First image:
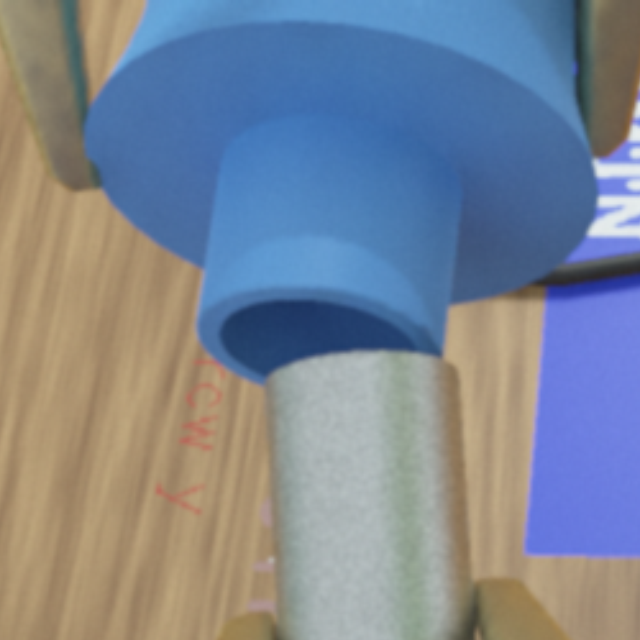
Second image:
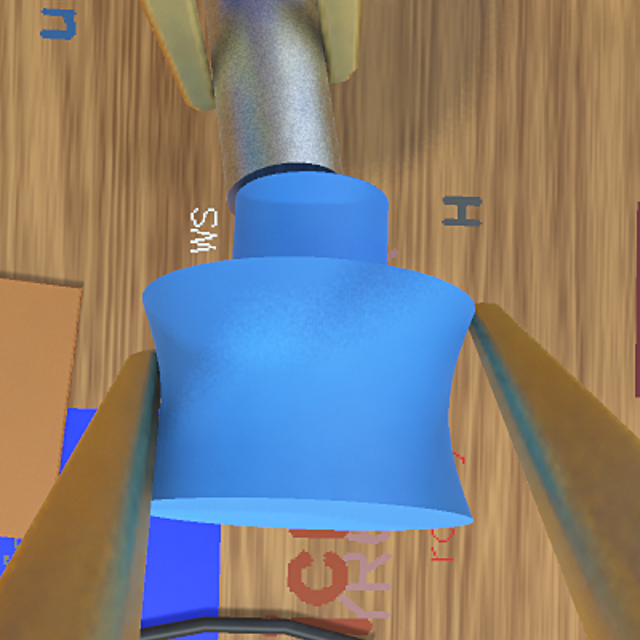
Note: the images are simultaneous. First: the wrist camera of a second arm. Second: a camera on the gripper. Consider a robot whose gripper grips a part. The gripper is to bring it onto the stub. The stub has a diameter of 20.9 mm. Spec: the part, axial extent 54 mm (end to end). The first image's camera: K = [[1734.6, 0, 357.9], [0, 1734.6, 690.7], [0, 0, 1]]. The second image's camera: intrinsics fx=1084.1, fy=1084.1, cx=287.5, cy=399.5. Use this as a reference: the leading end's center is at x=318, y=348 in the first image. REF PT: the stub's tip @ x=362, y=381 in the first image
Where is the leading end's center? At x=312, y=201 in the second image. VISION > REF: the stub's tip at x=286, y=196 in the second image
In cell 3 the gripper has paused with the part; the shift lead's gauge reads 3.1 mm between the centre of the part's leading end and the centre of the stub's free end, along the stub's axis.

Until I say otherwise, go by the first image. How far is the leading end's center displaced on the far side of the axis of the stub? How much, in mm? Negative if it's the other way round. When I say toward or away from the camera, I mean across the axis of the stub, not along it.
-2
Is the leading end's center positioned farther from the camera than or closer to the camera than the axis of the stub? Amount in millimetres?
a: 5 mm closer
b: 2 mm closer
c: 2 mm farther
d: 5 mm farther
b
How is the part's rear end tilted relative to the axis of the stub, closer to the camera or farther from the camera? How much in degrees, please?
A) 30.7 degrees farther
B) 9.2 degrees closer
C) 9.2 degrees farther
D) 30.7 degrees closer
C
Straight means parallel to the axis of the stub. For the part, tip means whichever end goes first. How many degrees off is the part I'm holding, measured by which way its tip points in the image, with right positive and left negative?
-9.9°
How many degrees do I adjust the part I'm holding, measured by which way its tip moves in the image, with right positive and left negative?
9.9°
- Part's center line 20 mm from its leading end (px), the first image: x=341, y=180
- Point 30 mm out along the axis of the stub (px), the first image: x=346, y=111
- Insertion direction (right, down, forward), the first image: [0.06, 0.99, -0.11]
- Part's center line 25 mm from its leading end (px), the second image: x=306, y=341
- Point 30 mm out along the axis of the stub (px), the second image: x=307, y=351
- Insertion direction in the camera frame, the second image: [-0.12, -0.93, 0.35]
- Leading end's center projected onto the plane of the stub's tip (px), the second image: x=309, y=185
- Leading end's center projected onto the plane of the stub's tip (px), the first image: x=320, y=377
